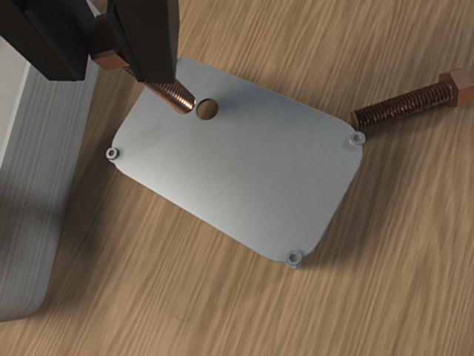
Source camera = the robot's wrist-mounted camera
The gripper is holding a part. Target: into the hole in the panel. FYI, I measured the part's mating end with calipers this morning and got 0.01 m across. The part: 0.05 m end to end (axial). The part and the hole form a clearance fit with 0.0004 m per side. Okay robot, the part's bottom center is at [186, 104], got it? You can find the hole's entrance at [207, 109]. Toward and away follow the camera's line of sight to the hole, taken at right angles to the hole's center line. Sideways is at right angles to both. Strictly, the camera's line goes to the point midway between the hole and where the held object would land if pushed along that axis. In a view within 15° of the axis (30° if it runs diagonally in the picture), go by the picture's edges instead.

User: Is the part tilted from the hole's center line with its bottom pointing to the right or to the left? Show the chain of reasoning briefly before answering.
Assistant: Bottom at [186, 104]
30 mm back along its center line: [144, 67]
If it were straight, that would be at [154, 64]
The difference has a component of 10.5 px to the left
At about 2.88 px/mm, that's 10.5 / 2.88 = 3.6 mm
Its rear end leans asin(3.6 / 30) = 7° that way, so its bottom points to the right
=> Right
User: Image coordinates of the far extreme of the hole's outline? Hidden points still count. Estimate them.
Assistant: [200, 100]
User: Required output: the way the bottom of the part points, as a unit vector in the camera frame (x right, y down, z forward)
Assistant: [0.35, 0.23, 0.91]
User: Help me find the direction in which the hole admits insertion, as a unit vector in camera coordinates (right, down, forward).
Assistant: [0.22, 0.26, 0.94]
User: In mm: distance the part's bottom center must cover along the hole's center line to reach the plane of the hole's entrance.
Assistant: 8.8 mm
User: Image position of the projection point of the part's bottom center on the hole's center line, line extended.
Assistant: [200, 99]
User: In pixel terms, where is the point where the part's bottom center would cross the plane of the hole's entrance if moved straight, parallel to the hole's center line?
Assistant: [193, 113]
